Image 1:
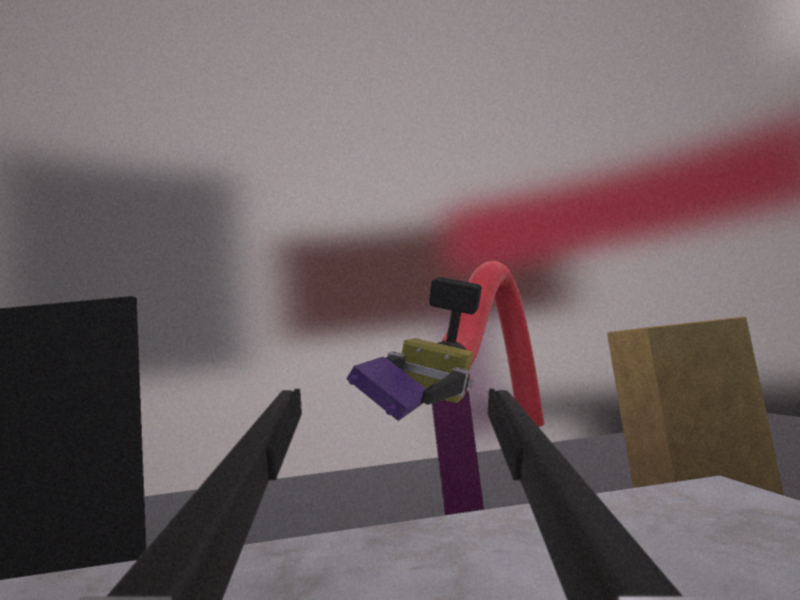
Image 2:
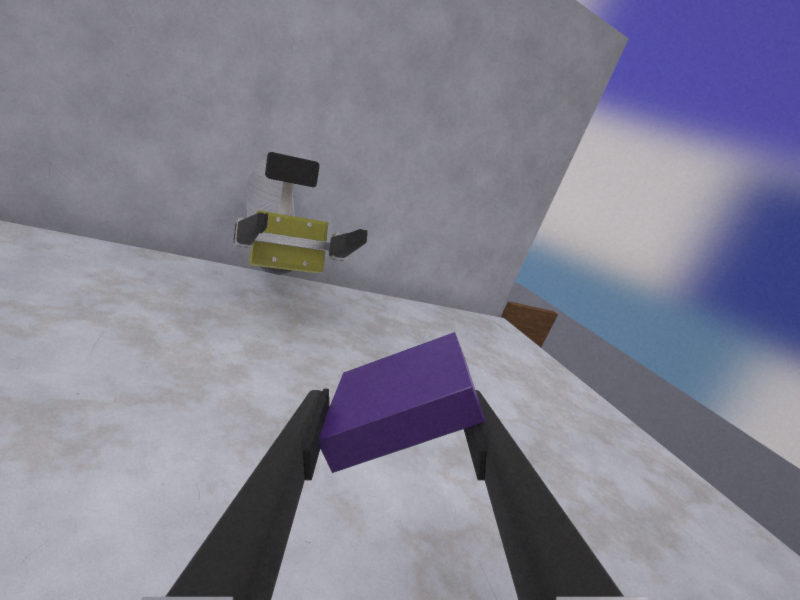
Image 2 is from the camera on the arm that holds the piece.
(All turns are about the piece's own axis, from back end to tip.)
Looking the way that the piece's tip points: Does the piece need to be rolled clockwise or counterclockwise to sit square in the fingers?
Clockwise
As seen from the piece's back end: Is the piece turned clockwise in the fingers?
No
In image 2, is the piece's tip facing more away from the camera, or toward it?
Away
